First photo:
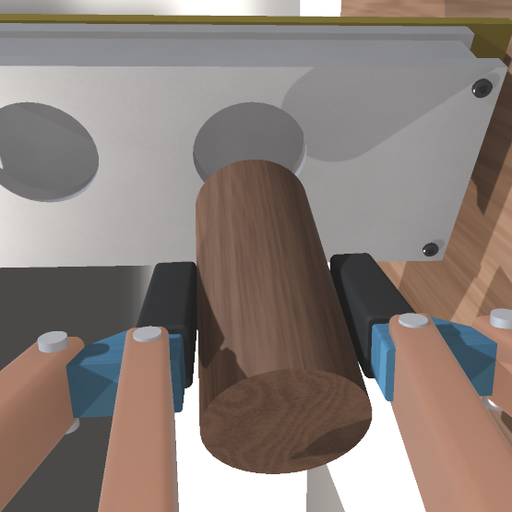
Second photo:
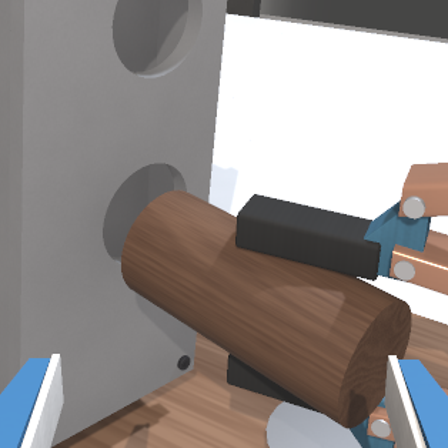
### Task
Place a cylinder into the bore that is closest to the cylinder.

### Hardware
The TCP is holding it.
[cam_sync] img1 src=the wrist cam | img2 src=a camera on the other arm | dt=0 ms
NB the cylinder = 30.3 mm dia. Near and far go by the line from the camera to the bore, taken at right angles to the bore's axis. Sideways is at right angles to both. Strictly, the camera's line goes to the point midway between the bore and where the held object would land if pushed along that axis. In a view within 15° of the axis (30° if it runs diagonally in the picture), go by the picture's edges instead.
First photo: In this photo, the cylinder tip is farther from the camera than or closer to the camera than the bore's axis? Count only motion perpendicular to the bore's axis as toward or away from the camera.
farther

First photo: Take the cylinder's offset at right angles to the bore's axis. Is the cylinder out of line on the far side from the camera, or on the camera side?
On the far side from the camera, 7 mm.

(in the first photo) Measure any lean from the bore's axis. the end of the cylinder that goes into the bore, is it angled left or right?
left

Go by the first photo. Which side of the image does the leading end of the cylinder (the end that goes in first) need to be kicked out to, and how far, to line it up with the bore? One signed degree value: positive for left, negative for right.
-1.6°

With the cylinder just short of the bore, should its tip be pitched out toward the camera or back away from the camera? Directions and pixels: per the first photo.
Out toward the camera

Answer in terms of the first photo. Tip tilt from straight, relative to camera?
3.0° away from the camera.
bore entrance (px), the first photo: (249, 154)
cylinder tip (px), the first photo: (251, 208)
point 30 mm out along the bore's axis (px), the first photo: (258, 220)
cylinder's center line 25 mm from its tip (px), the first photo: (261, 268)
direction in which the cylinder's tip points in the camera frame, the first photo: [-0.07, -0.60, 0.80]
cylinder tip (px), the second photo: (162, 242)
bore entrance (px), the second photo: (147, 214)
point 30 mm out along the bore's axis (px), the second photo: (218, 256)
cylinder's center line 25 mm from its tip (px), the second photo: (230, 280)
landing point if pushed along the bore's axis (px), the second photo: (127, 220)
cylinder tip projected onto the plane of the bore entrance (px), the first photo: (247, 176)
